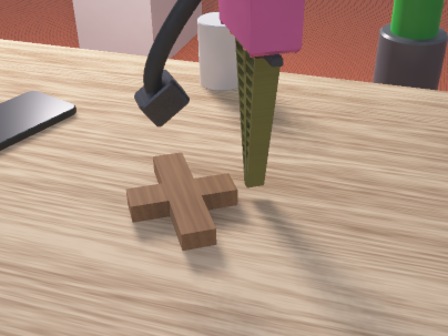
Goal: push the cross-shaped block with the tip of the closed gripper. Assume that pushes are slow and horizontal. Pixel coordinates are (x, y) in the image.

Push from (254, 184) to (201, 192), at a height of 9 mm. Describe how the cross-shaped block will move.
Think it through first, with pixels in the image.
In the image, it goes mostly left.
The center of mass is at (182, 197).
The push's line passes through the center of mass.
Pushing left, through the center of mass, slides it with almost no turn.
Answer: It slides along with almost no turn.
